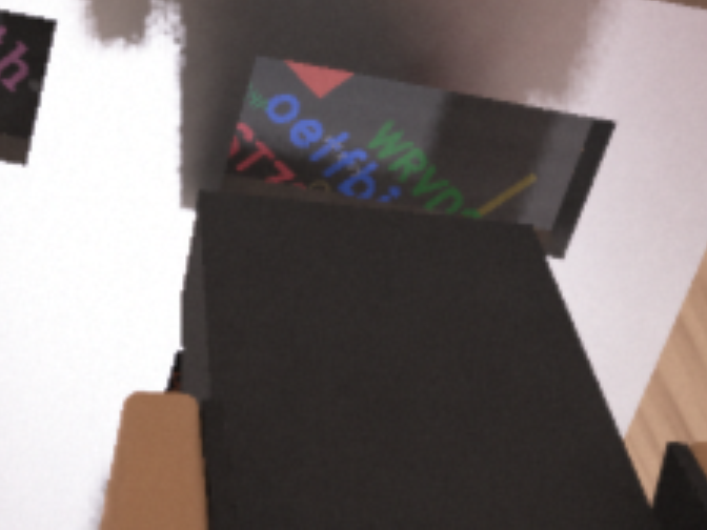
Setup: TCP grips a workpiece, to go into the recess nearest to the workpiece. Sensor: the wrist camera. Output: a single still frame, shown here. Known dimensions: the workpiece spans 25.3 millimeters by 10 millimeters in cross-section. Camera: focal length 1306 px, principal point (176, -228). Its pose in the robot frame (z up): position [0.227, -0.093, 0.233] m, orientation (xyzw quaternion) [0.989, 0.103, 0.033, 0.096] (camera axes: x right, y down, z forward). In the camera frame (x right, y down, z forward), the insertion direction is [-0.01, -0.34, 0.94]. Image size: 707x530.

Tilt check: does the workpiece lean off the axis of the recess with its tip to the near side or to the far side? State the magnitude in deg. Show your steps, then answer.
If it were straight, the workpiece would be seen about 41° from end-on
It's seen about 41° from end-on
Its tail end leans 41 - 41 = 0°
Answer: 0°
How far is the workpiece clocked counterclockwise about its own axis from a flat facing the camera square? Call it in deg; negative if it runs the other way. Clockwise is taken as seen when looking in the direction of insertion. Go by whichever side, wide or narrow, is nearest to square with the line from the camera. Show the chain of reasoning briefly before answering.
Across its tip, its midline runs from (188, 243) to (517, 277)
Square to the camera, that would run from (190, 292) to (520, 228)
So it's rolled about 21° clockwise
Answer: -21
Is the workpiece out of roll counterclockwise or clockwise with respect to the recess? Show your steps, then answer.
Across its tip, its midline runs from (188, 243) to (517, 277)
Matched to the recess, that would run from (190, 233) to (513, 287)
So it's rolled about 4° counterclockwise
Answer: Counterclockwise
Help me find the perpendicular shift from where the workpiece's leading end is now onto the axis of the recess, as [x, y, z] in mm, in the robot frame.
[4.0, 6.1, 0.9]
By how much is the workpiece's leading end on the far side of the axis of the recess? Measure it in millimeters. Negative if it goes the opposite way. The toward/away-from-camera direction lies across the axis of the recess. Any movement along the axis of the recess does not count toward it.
3.7
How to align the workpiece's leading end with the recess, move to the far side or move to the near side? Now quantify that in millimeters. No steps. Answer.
Near side, 3.7 mm
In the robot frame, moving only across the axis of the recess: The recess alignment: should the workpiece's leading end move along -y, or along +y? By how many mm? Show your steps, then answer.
Move right ≈ 6.4 mm, along [0.89, 0.45, 0.07]
Move to the far side ≈ -3.7 mm, along [0.45, -0.88, -0.13]
y: 6.4 × 0.45 + -3.7 × -0.88 = 6.1 mm
Answer: +y, 6.1 mm
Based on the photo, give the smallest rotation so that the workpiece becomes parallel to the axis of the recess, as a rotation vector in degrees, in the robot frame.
[0, 0, 0]
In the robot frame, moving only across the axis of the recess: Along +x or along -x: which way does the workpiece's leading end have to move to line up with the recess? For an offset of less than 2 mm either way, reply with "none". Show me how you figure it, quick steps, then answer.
Move right ≈ 6.4 mm, along [0.89, 0.45, 0.07]
Move to the far side ≈ -3.7 mm, along [0.45, -0.88, -0.13]
x: 6.4 × 0.89 + -3.7 × 0.45 = 4.0 mm
Answer: +x
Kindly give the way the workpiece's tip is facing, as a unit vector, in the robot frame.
[-0.01, 0.14, -0.99]
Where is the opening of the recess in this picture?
(415, 161)
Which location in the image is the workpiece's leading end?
(354, 260)
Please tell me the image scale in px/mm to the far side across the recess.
10.7
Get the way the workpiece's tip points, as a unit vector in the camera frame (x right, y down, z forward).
[-0.02, -0.33, 0.94]
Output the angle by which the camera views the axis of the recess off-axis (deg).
38°
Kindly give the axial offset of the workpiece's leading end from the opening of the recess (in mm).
5.1 mm
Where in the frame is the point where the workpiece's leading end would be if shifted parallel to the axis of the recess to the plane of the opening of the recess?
(345, 216)
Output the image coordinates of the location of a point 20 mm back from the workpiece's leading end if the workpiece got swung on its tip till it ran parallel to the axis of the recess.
(400, 487)
